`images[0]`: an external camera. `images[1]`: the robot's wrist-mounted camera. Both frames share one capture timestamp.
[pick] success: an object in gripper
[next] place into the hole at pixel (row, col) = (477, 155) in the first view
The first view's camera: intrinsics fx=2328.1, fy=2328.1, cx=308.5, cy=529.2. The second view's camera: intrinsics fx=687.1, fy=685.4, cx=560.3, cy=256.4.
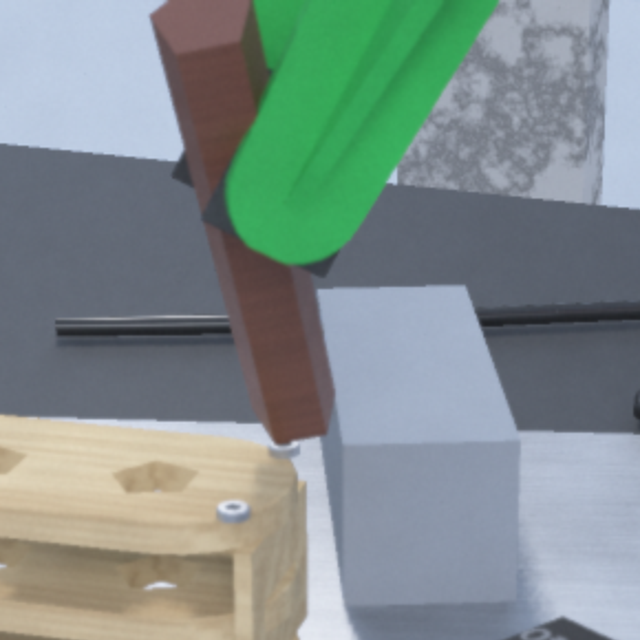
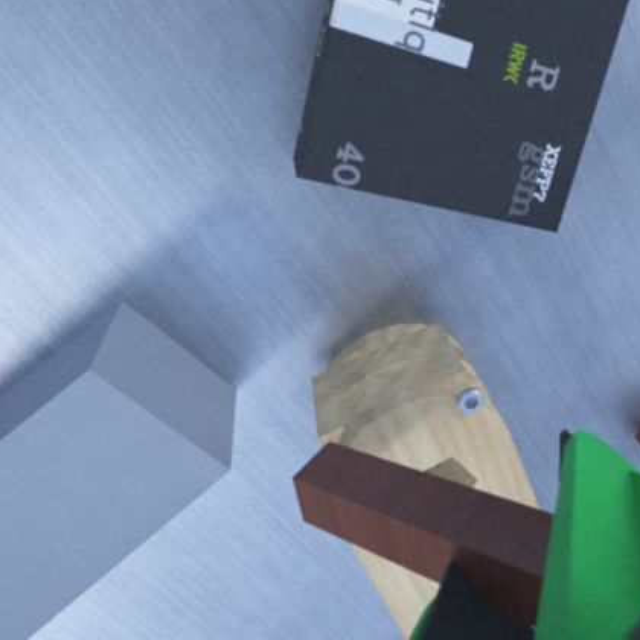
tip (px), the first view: [295, 411]
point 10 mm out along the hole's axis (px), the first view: [153, 423]
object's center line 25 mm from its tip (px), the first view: [275, 323]
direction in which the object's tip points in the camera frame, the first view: [0.13, 0.55, 0.83]
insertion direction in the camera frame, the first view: [0.01, 0.92, 0.40]
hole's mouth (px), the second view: [442, 488]
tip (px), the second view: [326, 481]
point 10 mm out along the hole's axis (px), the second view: [453, 517]
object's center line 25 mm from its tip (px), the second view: [413, 515]
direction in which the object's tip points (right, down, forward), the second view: [-0.80, -0.03, 0.60]
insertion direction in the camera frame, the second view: [-0.37, -0.32, 0.87]
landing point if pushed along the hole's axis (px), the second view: [324, 460]
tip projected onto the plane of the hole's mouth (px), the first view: [296, 450]
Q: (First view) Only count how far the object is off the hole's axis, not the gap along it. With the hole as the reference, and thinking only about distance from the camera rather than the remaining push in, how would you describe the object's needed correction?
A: Closer to the camera
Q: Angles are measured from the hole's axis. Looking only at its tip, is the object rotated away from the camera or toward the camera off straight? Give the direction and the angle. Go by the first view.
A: Away from the camera, 32.6°
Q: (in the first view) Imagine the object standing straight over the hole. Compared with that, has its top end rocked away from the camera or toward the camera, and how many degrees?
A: Toward the camera, 32.6 degrees.
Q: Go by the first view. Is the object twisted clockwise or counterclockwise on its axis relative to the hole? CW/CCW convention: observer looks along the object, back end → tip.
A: counterclockwise
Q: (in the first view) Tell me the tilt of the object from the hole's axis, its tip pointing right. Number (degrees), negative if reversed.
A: 8.6
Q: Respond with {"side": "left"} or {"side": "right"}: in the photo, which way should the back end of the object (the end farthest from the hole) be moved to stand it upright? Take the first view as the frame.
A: {"side": "right"}
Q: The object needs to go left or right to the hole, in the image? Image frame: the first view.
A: Left
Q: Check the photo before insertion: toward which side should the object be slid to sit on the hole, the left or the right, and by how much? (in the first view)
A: The left, 25 mm
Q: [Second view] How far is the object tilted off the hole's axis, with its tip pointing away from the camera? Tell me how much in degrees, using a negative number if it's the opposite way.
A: 8.2
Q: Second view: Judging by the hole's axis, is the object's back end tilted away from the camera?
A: no
